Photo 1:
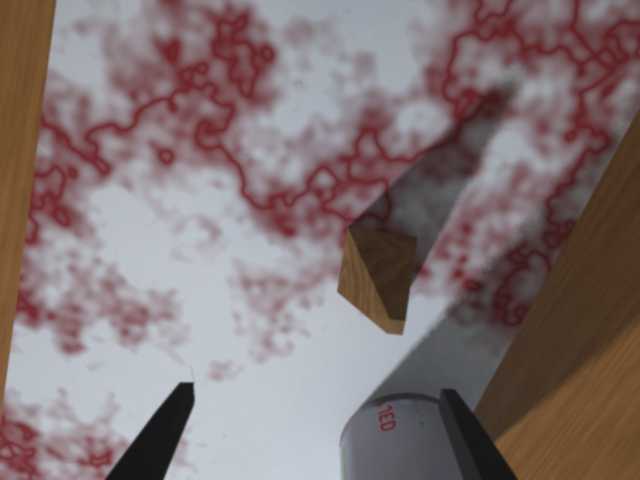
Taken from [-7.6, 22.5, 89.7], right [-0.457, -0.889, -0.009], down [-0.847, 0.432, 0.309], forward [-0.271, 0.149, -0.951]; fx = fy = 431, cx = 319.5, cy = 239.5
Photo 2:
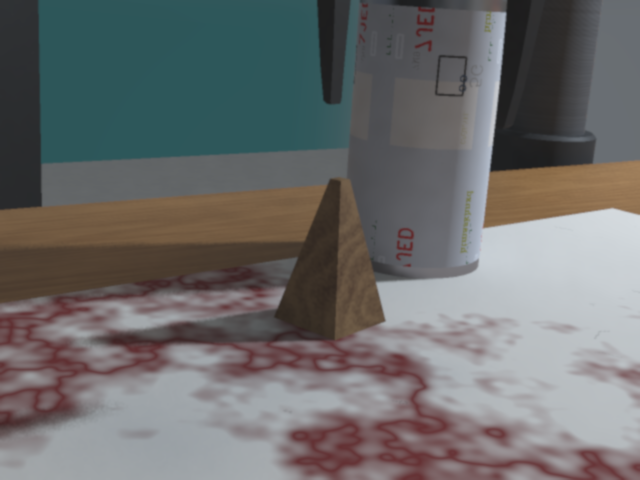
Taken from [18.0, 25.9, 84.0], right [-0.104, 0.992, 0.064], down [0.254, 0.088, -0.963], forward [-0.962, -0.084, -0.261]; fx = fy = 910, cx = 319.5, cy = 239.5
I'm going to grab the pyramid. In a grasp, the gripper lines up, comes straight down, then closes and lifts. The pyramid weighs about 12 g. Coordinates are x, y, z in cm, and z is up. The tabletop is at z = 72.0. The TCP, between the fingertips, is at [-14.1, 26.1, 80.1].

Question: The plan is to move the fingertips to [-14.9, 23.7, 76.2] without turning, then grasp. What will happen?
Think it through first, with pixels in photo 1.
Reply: Open fingertips: [296, 312] and [483, 316]
Their height above the table: 4.2 cm
Way in: clear.
The fingers overlap it by 1.3 cm from their tips.
Width at the pads: 1.1 cm
Once gripped, the pads press on it about 15° from head-on.
Weight: about 12 g
Center of mass: [381, 279], 0.2 cm horizontally from the middle of where it's gripped
The pads can hold that.
Answer: It's held firmly, and lifts cleanly.

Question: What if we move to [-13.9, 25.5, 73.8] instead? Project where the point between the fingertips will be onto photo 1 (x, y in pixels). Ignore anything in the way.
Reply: [329, 283]

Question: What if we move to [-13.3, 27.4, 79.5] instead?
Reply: [259, 377]

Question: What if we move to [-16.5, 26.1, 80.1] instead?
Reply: [355, 457]
